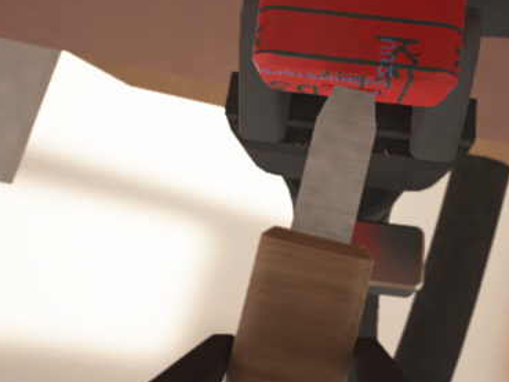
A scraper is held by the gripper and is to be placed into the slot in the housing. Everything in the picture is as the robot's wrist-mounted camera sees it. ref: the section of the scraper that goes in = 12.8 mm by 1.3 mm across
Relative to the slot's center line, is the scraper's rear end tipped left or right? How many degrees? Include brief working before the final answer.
Tip at (354, 89)
50 mm back along its center line: (299, 321)
If it were straight, that would be at (327, 327)
The difference has a component of 28.0 px left
At about 4.89 px/mm, that's 28.0 / 4.89 = 5.7 mm
Its rear end leans asin(5.7 / 50) = 7° that way, so its tip points right
Answer: left, 7°
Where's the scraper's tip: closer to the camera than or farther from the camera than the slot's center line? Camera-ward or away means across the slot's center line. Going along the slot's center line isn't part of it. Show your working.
Tip at (354, 89), slot at (352, 89)
Gap along the axis ≈ 3.1 mm
Pushed straight in, it lands at (356, 75)
Its miss has a component of 14.3 px closer to the camera
Scale that way ≈ 1.47 px/mm
Offset = 14.3 / 1.47 = 9.7 mm
Answer: closer
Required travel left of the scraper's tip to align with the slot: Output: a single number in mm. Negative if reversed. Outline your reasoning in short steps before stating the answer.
Tip at (354, 89), slot at (352, 89)
Gap along the axis ≈ 3.1 mm
Pushed straight in, it lands at (356, 75)
Its miss has a component of 2.5 px right
Scale that way ≈ 4.4 px/mm
Offset = 2.5 / 4.4 = 0.6 mm
Answer: 0.6
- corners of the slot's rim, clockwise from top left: (323, 85), (381, 91), (380, 94), (323, 88)
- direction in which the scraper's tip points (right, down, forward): [0.23, -0.97, 0.08]
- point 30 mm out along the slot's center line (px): (337, 214)
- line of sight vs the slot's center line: 72°
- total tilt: 7°
